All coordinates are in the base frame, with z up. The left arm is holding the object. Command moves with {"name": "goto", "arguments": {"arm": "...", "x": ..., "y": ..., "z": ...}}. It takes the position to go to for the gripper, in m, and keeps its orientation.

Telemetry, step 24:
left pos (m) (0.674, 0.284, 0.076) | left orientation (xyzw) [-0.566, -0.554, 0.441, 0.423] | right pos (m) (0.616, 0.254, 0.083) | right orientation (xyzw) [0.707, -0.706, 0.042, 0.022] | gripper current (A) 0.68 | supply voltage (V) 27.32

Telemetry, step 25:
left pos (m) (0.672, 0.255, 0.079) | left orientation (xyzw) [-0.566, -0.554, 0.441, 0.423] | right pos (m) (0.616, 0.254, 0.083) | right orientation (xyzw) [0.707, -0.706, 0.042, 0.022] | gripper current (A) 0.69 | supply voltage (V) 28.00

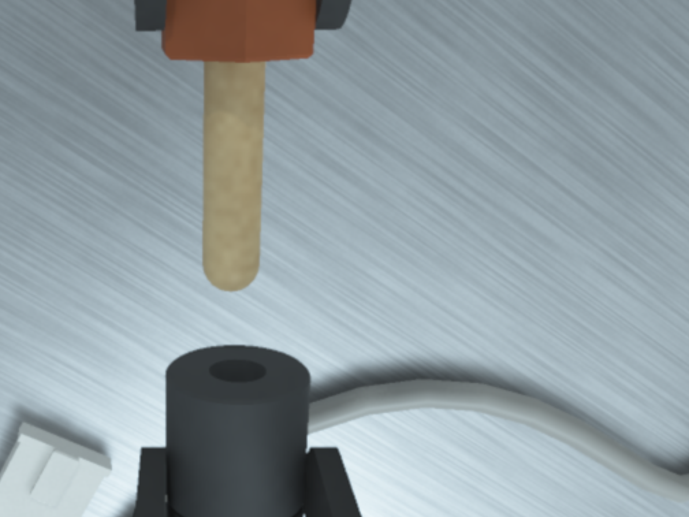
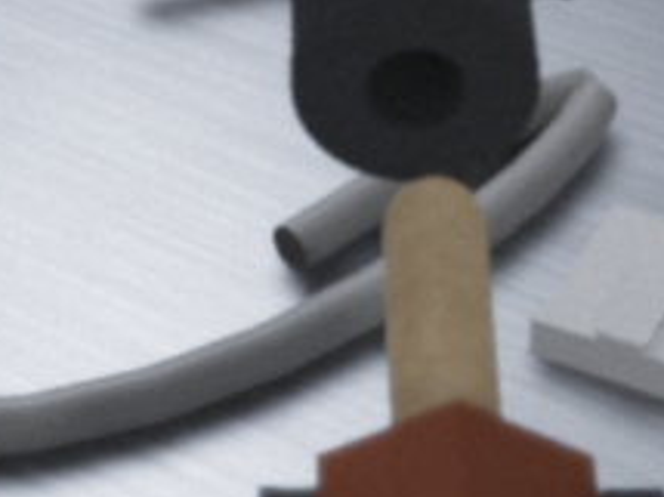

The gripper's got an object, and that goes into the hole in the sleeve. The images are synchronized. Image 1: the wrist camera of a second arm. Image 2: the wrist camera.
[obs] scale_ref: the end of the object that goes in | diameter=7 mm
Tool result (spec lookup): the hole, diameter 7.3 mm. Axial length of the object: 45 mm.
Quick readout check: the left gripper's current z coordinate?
0.079
